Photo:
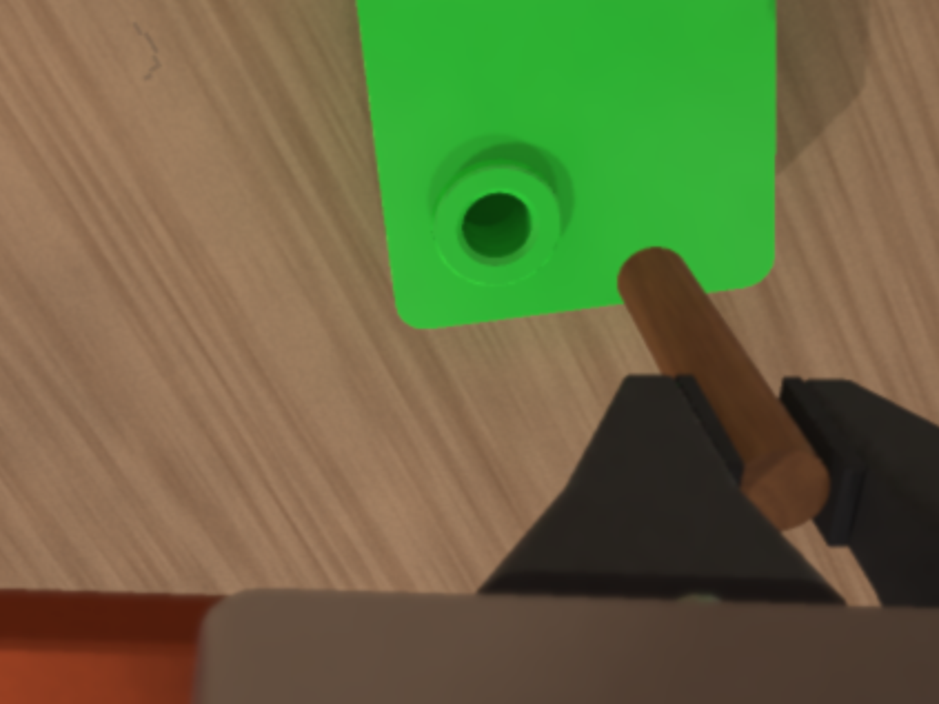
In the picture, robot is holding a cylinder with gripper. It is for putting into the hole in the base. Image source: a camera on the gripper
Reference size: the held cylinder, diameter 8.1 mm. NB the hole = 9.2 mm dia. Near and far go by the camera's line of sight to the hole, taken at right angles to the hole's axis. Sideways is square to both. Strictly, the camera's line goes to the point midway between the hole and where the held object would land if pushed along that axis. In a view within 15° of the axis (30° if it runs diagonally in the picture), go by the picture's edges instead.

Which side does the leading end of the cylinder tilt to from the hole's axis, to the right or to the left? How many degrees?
0.0 degrees
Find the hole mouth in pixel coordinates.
(497, 227)
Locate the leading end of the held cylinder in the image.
(652, 279)
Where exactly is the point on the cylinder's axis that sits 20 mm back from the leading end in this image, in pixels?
(697, 355)
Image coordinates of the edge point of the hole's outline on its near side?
(483, 198)
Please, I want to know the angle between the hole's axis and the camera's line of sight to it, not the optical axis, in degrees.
21.6
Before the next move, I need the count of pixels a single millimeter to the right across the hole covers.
7.8
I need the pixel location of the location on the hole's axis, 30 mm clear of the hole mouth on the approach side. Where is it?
(531, 321)
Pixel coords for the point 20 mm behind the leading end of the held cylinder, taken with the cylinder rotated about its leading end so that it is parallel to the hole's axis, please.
(697, 355)
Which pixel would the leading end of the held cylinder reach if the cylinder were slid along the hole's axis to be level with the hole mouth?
(611, 210)
